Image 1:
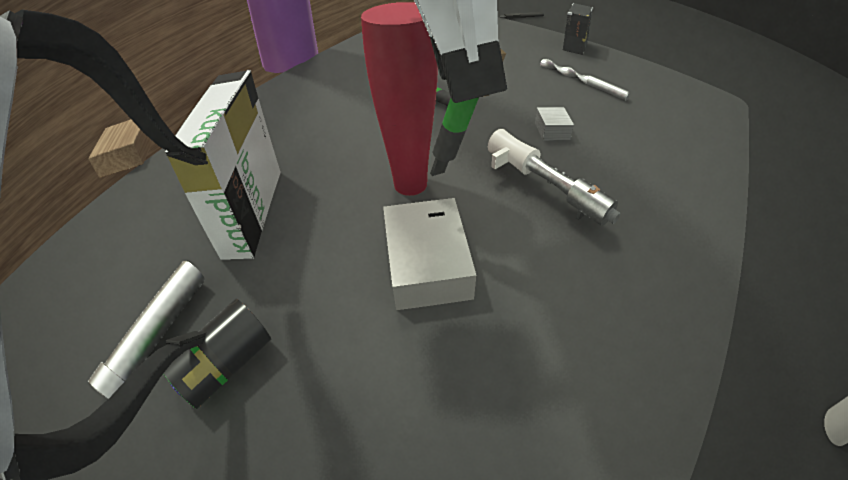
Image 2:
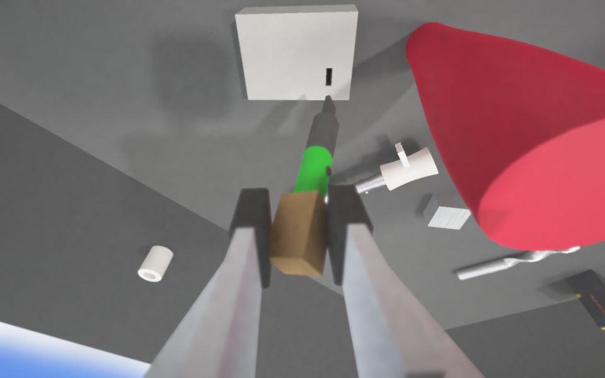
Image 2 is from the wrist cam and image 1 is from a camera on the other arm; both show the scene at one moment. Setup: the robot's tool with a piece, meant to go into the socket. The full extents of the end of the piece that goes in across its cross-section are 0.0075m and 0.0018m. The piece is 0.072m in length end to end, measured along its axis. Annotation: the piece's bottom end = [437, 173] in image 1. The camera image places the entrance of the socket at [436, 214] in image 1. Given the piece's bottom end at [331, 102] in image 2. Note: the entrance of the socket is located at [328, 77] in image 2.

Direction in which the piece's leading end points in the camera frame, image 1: [-0.22, 0.57, 0.79]
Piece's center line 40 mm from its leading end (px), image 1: [460, 108]
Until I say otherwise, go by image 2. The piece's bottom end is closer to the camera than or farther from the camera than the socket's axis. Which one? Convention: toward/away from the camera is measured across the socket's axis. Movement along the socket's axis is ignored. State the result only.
Farther
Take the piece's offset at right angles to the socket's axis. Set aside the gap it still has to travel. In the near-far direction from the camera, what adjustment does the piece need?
Move it nearer the camera.
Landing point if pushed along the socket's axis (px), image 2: [330, 79]
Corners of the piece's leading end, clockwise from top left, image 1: [429, 173], [442, 170], [444, 172], [431, 176]
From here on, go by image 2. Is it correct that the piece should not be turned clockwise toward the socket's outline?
No
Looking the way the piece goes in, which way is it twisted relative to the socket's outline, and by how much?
Counterclockwise, 23°
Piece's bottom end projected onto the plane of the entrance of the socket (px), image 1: [437, 213]
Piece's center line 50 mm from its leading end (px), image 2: [308, 201]
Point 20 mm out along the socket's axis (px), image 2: [329, 93]
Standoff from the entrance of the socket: 27 mm
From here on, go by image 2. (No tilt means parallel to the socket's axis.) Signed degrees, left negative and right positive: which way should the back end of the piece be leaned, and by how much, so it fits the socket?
+9°
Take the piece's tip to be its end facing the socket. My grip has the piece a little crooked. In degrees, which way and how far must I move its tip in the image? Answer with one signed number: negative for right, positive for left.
9°
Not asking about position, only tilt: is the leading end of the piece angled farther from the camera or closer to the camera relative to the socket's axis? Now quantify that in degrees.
Closer, 13°
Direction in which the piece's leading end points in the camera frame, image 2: [0.22, -0.81, 0.54]
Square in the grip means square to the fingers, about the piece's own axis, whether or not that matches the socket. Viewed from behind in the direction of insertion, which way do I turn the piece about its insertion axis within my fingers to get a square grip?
Clockwise
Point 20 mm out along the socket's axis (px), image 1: [435, 185]
